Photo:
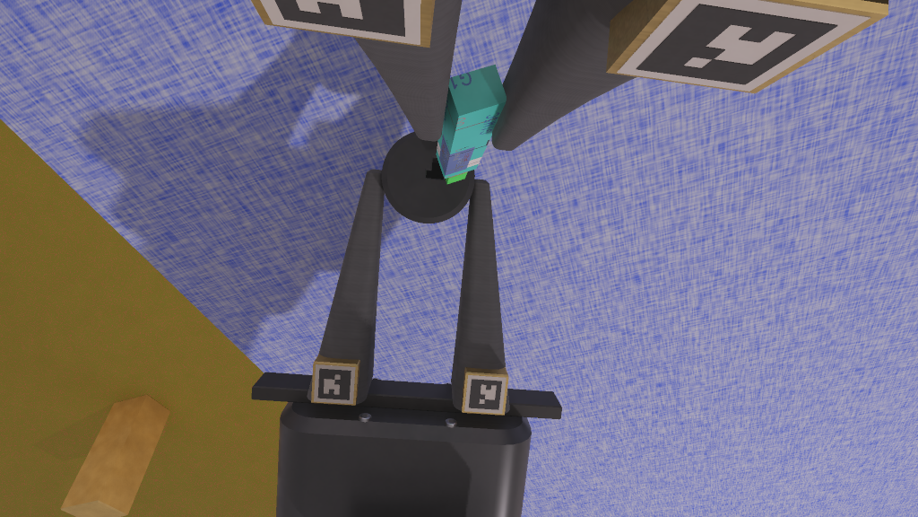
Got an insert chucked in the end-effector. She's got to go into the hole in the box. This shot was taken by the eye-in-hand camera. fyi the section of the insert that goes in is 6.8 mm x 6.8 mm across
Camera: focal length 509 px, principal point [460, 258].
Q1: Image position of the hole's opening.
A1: [436, 168]

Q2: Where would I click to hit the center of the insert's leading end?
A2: [452, 173]

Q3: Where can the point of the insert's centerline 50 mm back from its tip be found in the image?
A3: [465, 128]

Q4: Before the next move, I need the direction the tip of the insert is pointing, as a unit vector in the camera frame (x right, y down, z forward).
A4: [-0.08, 0.07, 0.99]

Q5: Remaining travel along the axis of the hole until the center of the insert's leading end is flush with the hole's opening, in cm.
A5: Can't tell exactly from nearly end-on: probably 0.00 to 1.80 cm. A side view would settle it.

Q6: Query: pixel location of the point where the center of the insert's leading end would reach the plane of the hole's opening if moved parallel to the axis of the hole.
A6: [452, 174]

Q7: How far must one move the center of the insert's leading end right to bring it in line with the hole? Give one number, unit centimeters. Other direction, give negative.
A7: -0.57

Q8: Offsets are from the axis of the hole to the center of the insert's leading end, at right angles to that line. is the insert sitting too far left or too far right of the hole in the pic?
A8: too far right

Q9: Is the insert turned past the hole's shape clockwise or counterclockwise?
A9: counterclockwise

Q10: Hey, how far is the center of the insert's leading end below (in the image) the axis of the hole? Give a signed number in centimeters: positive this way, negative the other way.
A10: 0.22

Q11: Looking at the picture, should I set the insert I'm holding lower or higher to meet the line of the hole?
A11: higher

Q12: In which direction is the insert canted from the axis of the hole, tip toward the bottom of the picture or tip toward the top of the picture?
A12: down

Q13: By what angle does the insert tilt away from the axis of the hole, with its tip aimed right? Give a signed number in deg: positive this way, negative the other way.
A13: -1.3
